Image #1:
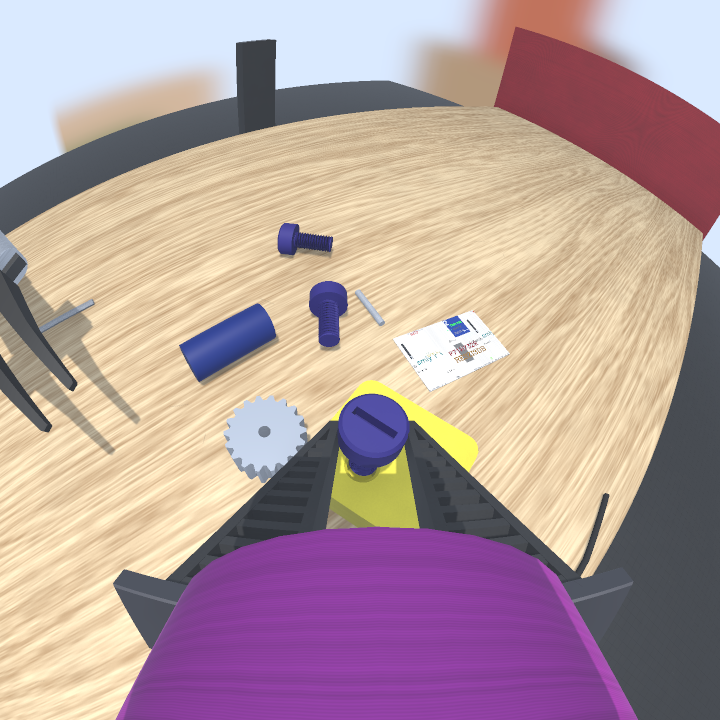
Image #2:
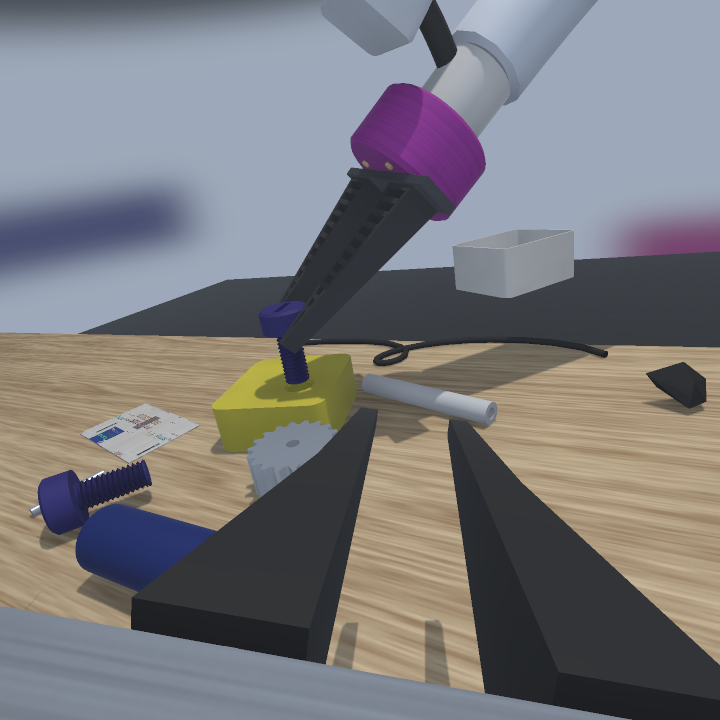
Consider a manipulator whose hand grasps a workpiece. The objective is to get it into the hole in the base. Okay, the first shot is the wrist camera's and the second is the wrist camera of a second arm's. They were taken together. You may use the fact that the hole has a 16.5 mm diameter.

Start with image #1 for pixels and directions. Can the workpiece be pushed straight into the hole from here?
Yes. It's lined up and straight, so slide it straight in.
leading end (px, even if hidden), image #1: (363, 462)
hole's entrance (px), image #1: (362, 465)
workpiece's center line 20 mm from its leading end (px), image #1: (367, 448)
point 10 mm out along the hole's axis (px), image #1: (364, 458)
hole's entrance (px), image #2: (299, 385)
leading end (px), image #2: (298, 379)
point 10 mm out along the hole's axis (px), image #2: (296, 371)
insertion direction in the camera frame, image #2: [0.15, 0.92, 0.35]
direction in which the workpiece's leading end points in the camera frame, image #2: [0.15, 0.92, 0.35]
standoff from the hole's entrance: 4 mm
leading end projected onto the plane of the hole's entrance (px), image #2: (299, 385)
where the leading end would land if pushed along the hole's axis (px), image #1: (362, 465)
